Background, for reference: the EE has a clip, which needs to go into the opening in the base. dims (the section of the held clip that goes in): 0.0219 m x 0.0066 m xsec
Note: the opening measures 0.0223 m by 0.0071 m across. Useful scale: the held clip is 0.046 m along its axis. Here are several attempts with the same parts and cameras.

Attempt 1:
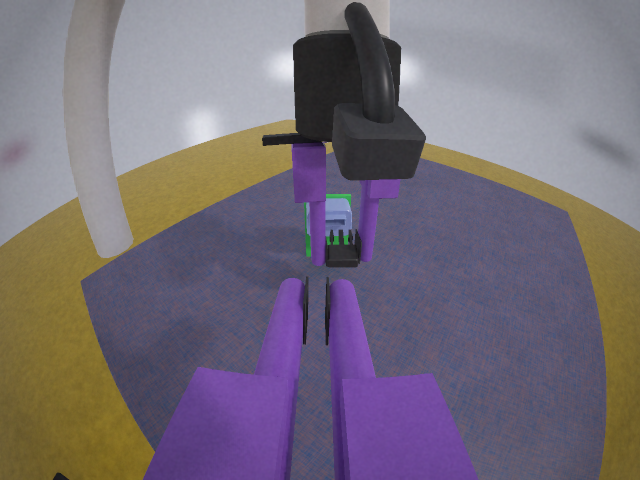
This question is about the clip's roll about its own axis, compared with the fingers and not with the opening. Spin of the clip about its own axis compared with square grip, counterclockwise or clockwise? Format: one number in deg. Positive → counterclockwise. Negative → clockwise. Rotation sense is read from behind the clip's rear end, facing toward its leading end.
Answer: 1
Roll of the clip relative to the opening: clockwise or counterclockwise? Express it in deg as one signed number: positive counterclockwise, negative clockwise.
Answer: 1
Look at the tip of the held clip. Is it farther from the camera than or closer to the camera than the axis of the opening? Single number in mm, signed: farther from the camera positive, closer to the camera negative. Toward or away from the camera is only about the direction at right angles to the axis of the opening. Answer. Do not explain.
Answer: -3.6
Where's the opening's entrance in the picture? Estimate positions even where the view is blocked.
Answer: (334, 222)

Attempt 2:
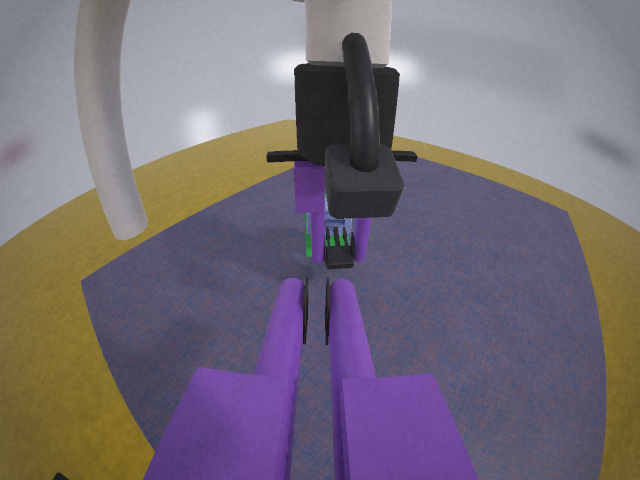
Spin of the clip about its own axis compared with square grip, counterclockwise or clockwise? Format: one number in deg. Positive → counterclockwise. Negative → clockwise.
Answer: 0
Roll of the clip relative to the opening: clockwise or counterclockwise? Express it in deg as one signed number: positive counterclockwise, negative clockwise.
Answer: 0
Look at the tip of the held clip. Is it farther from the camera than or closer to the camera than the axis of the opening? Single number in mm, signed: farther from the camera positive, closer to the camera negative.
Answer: 3.1
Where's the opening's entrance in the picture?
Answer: (334, 222)

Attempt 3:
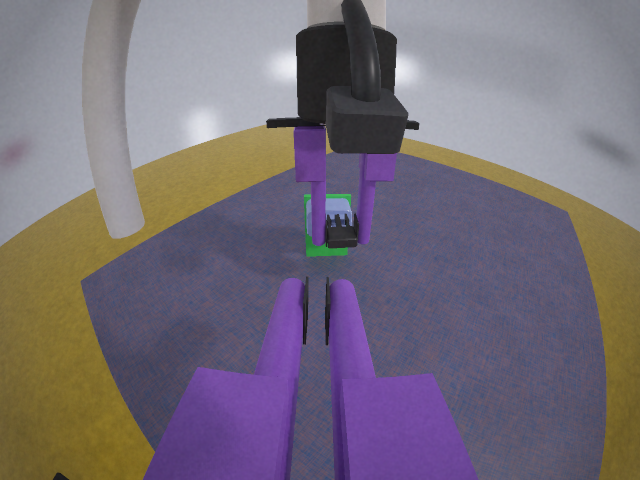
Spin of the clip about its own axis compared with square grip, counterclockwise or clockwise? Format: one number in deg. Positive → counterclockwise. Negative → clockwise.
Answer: 1
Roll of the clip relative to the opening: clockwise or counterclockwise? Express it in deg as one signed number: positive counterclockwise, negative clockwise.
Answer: 1
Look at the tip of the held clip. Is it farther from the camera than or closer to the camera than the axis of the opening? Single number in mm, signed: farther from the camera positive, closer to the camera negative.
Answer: -11.4
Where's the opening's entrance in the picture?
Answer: (334, 222)

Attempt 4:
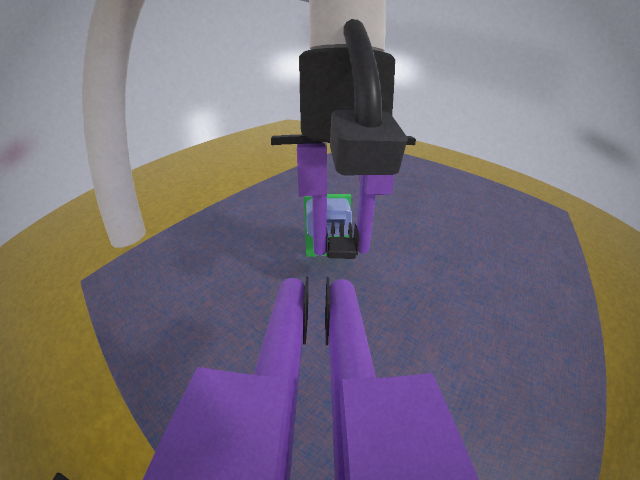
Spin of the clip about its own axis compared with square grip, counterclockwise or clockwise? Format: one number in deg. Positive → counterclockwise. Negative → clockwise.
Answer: 0
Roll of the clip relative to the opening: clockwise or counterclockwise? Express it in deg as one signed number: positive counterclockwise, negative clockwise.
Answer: 0
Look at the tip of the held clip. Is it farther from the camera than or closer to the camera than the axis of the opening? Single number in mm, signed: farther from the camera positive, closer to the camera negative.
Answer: 1.4
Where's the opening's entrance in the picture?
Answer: (334, 222)
